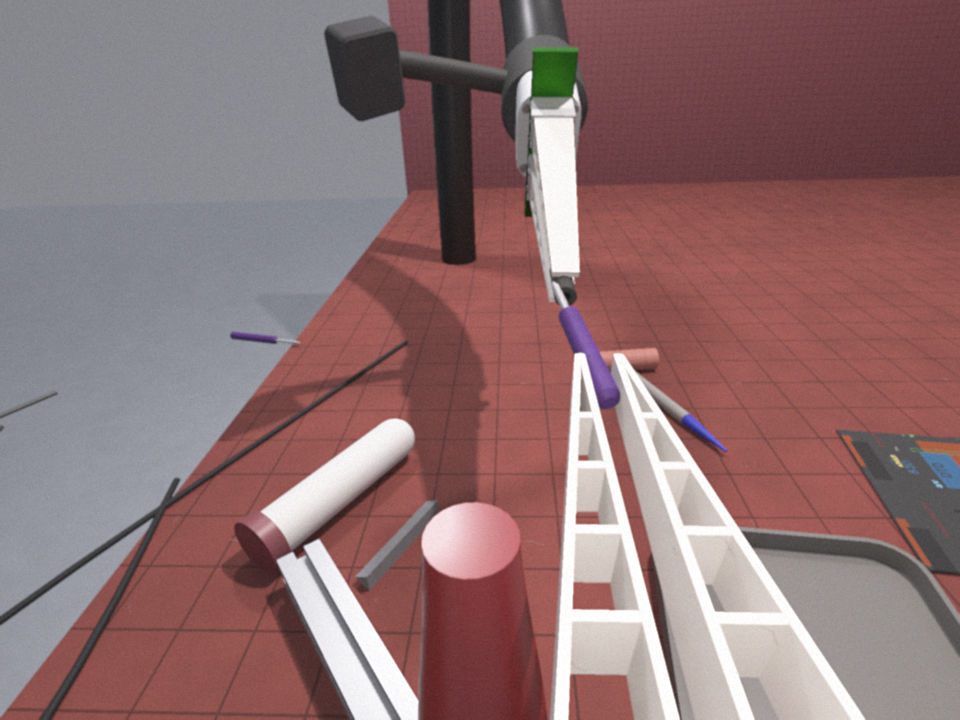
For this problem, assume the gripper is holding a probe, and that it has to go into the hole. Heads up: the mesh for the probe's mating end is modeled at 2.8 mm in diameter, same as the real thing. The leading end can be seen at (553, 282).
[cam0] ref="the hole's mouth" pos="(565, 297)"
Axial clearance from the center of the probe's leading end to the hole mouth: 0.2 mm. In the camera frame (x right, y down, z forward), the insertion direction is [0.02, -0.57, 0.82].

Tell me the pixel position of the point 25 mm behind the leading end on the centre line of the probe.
(568, 314)
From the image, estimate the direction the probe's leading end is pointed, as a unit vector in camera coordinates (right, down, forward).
[-0.10, -0.56, 0.82]
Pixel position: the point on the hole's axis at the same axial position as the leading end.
(565, 297)
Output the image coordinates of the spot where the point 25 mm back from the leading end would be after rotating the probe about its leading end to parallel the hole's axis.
(559, 314)
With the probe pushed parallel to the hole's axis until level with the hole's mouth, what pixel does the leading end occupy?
(553, 281)
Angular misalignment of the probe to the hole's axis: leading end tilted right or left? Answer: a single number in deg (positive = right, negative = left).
-7
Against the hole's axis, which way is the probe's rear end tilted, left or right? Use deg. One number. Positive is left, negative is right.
-7
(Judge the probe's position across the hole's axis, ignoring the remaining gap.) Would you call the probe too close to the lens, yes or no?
Yes
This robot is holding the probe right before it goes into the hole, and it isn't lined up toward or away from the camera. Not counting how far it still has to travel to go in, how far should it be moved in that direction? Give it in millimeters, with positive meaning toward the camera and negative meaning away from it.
-7.6 mm
